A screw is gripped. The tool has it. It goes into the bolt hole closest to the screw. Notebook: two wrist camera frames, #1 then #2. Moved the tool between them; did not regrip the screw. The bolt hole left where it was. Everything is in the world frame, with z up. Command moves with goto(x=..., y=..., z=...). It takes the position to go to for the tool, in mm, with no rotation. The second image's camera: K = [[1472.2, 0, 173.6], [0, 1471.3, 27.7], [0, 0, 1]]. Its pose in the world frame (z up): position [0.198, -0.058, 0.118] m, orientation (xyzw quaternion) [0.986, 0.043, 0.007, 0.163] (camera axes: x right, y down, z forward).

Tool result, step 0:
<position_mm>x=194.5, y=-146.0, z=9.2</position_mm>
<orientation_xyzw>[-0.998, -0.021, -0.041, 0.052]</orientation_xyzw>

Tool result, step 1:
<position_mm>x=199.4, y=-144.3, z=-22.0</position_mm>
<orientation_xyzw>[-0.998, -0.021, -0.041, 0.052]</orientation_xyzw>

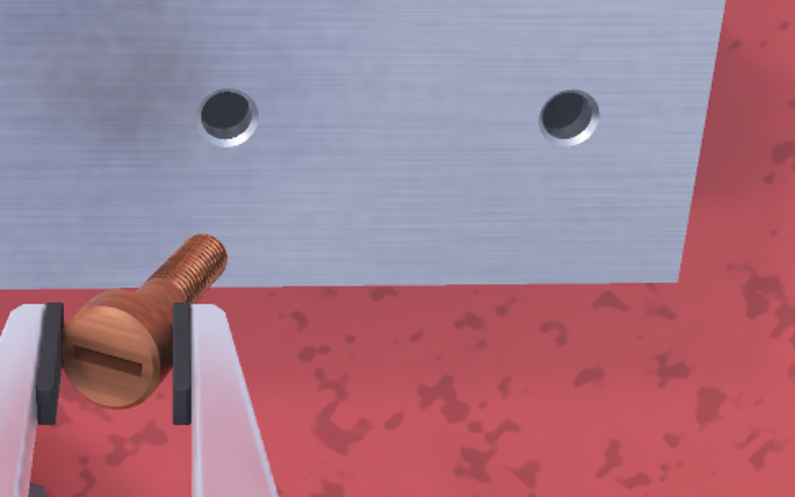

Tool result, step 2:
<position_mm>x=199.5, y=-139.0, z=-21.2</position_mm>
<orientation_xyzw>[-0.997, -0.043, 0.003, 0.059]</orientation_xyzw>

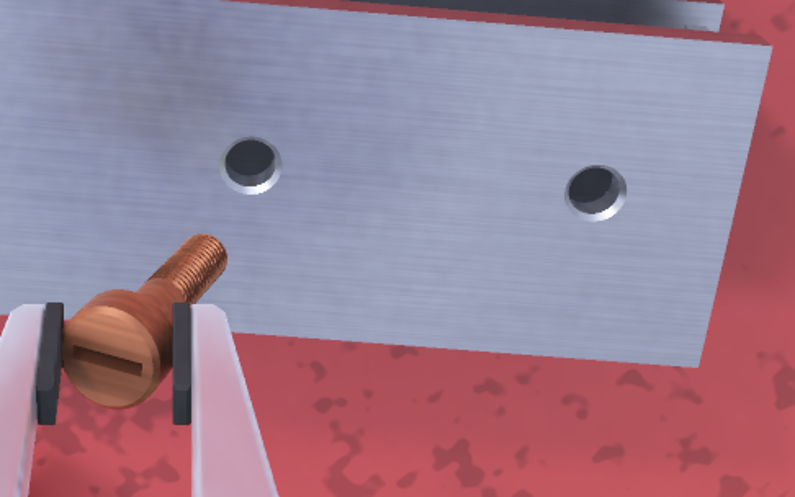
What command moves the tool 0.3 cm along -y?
goto(x=199.5, y=-142.0, z=-21.2)

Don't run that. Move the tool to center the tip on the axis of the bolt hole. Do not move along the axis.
goto(x=205.6, y=-135.5, z=-21.2)
